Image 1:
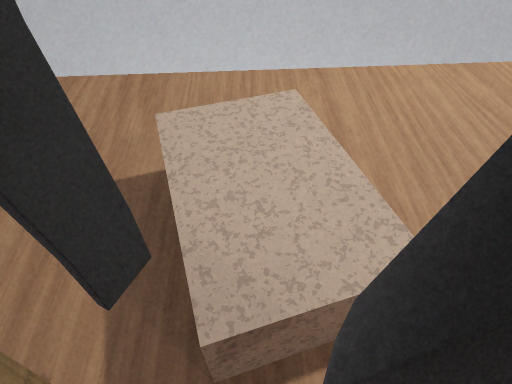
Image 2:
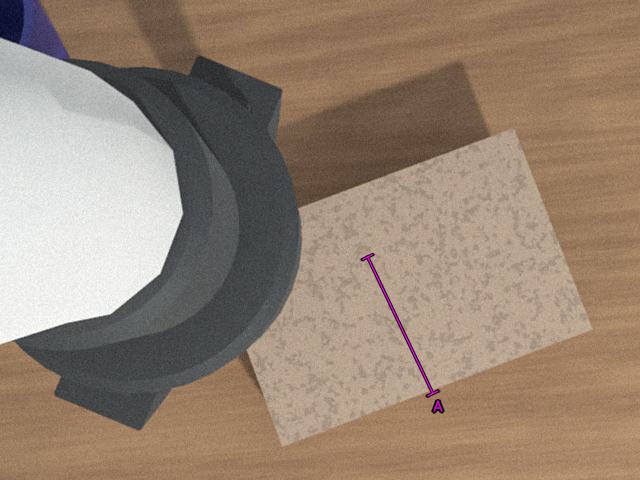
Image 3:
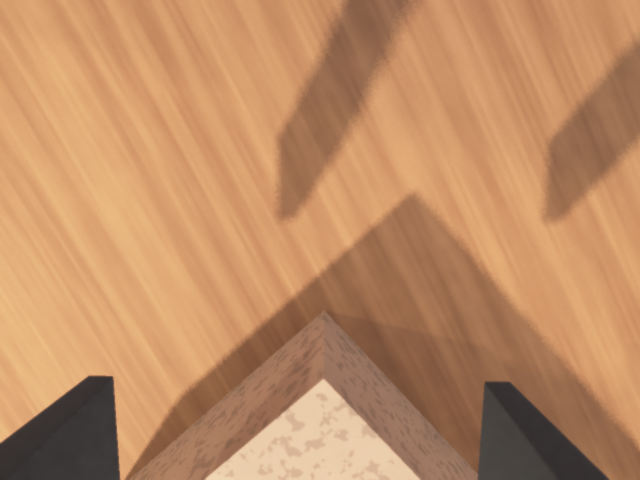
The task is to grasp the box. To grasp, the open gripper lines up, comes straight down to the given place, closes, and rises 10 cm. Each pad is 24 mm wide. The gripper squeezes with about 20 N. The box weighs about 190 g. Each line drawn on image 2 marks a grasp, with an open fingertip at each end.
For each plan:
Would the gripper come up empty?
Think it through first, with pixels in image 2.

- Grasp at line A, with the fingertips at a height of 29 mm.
Open fingertips: [367, 257] and [432, 393]
Way in: a finger hits the box at [346, 265].
Answer: Yes
